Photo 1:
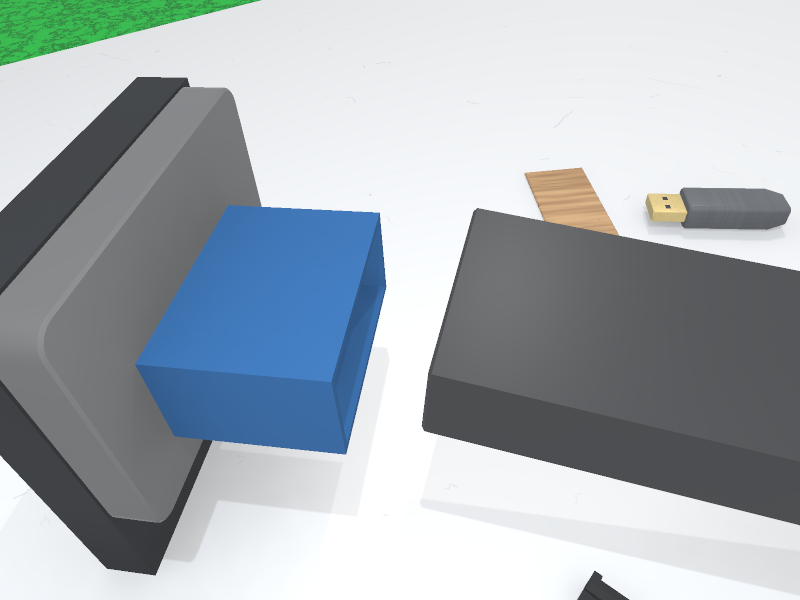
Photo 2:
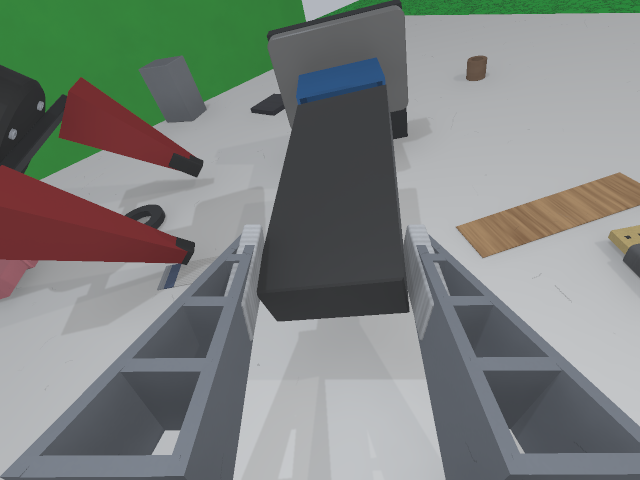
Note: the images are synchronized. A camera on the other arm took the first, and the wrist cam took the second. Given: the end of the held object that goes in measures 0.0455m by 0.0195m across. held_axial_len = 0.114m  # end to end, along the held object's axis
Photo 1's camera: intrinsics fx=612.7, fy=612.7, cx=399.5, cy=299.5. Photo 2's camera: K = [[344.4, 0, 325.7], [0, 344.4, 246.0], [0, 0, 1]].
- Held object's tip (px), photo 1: (448, 312)
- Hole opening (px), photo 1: (364, 325)
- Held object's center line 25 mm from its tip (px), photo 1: (570, 339)
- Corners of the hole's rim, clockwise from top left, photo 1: (379, 222), (384, 286), (347, 443), (334, 380)
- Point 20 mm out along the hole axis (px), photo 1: (456, 332)
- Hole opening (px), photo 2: (343, 108)
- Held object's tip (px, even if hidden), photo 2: (344, 112)
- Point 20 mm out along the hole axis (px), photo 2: (345, 123)
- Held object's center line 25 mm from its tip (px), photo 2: (343, 139)
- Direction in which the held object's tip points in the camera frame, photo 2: [0.07, -0.77, 0.64]
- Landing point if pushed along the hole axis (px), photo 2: (343, 99)
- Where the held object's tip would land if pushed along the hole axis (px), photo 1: (362, 306)
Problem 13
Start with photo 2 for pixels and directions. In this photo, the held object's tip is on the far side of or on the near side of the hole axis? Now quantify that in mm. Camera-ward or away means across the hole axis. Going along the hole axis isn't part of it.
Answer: 5.1 mm to the near side
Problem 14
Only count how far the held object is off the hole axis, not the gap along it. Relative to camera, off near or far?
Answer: Near
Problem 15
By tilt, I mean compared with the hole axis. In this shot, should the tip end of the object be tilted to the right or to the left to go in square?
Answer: It should be tilted to the left.
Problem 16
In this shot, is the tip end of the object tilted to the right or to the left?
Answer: It's tilted to the right.
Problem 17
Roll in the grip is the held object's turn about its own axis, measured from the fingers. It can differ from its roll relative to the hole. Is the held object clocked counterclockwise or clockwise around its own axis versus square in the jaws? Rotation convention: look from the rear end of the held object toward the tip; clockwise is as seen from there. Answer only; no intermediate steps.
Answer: Counterclockwise
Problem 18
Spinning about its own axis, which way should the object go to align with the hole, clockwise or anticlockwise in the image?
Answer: It should go clockwise.
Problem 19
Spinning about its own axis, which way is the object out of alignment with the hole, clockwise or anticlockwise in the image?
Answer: It's out anticlockwise.
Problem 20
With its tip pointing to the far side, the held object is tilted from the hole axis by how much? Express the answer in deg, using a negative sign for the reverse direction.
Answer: -6
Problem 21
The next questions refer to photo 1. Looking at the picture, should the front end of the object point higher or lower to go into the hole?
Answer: lower
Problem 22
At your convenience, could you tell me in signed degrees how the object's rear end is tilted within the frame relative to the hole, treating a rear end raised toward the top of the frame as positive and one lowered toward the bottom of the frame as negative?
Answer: -8°
